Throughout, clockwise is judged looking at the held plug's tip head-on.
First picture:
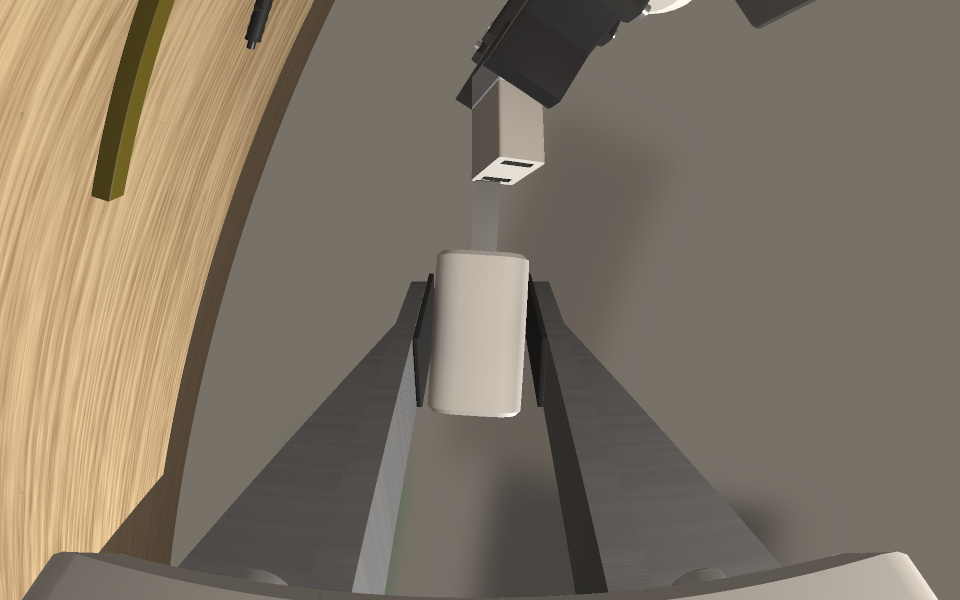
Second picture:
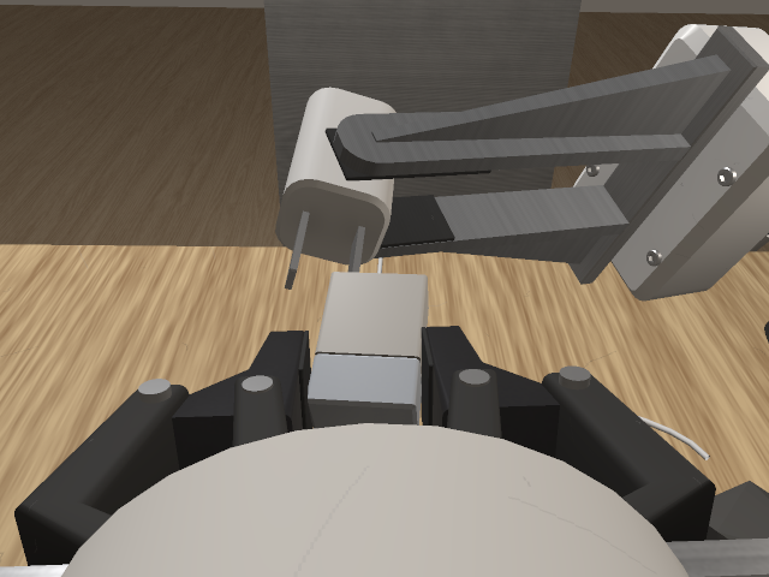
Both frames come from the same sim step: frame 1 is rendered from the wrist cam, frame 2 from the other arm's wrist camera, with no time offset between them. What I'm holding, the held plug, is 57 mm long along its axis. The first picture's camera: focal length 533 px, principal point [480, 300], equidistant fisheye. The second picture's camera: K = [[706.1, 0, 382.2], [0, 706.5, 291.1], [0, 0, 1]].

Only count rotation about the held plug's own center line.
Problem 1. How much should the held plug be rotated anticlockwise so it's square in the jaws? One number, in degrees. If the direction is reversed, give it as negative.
0.0
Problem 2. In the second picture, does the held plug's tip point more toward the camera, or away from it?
Toward
